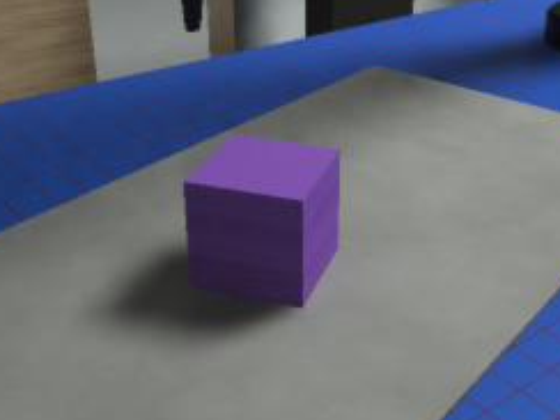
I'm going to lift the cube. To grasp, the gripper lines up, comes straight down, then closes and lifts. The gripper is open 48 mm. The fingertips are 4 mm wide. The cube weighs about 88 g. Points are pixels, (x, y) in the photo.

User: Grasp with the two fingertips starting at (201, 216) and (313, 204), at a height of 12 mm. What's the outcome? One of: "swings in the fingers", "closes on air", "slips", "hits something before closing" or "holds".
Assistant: slips
